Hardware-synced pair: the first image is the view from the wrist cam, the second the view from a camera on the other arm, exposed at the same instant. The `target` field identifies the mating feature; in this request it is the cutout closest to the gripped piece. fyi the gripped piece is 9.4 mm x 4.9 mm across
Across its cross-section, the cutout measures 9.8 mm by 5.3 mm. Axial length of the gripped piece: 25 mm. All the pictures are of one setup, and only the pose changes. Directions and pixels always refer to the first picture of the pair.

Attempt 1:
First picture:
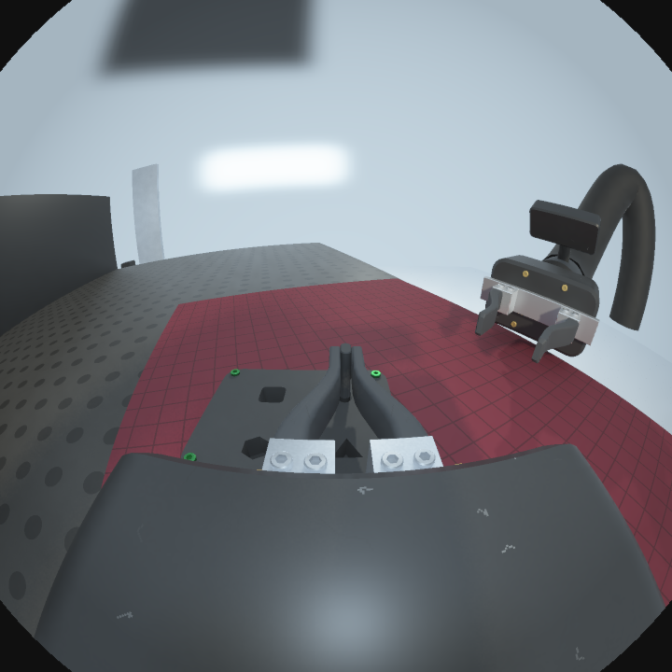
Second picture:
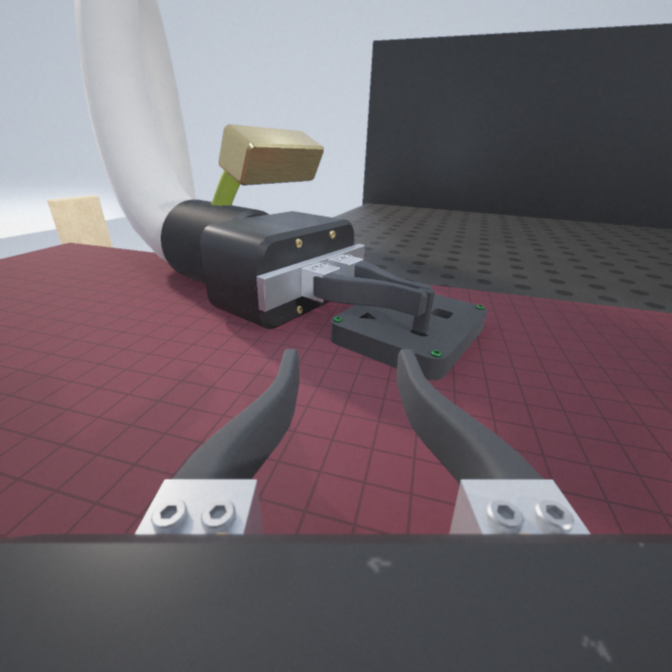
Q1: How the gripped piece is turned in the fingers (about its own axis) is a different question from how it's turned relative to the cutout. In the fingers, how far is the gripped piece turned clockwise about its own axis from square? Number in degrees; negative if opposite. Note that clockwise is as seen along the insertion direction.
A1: 0.0
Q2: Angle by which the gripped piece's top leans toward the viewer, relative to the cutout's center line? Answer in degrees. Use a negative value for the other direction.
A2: 0.0
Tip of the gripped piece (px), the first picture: [344, 393]
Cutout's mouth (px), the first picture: [344, 395]

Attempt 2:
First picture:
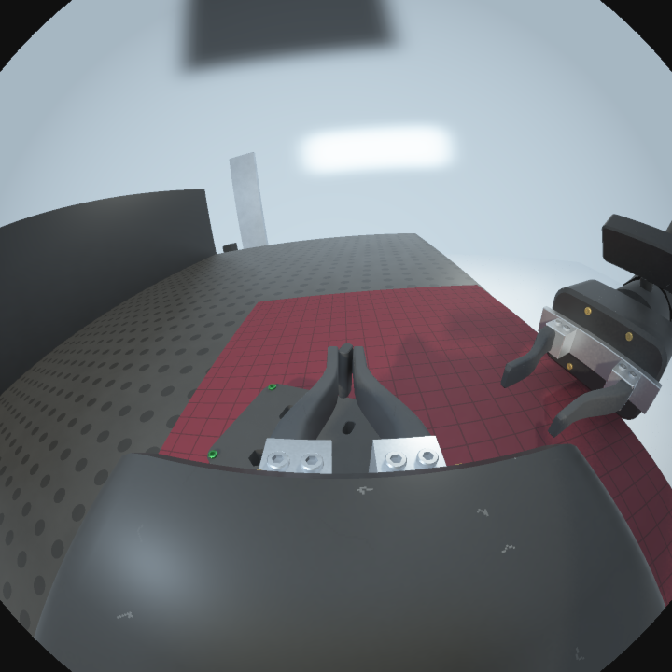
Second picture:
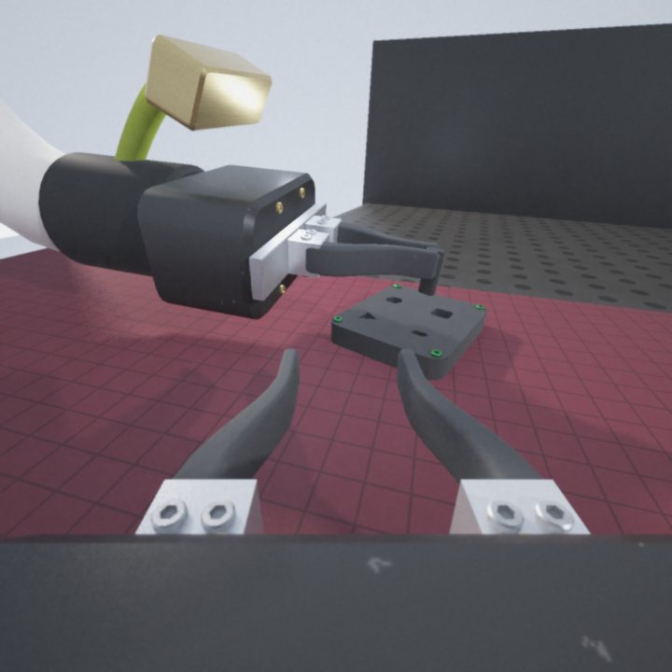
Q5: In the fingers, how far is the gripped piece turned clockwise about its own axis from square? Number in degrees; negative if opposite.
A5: 21.9
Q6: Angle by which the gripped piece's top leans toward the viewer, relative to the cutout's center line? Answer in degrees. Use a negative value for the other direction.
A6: -2.5
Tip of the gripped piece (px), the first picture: [344, 393]
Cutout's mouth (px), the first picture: [348, 427]

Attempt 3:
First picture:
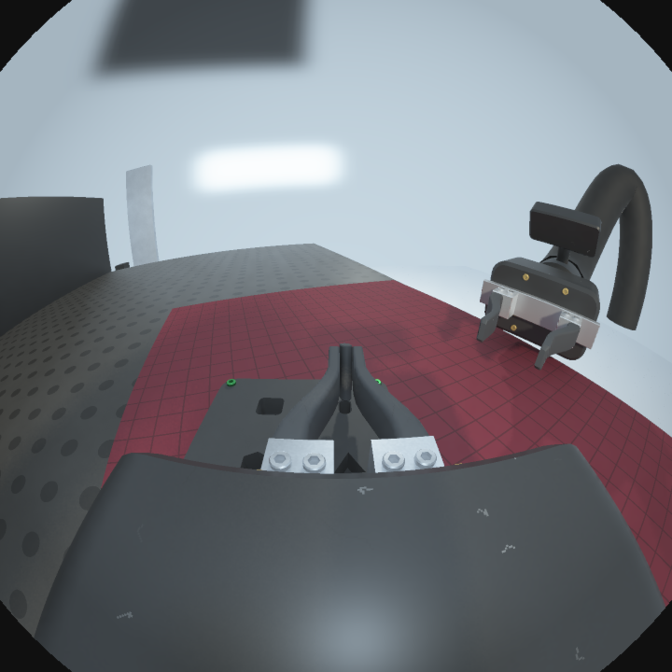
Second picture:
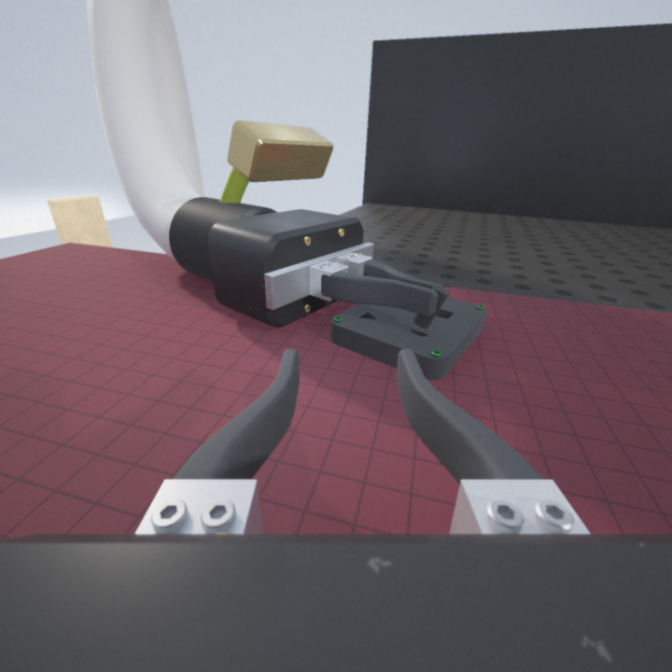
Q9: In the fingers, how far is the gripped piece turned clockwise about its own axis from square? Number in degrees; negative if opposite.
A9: -9.4
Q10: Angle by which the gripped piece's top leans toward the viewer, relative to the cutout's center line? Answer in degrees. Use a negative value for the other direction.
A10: -19.8
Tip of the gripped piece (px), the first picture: [345, 397]
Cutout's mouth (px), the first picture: [344, 406]
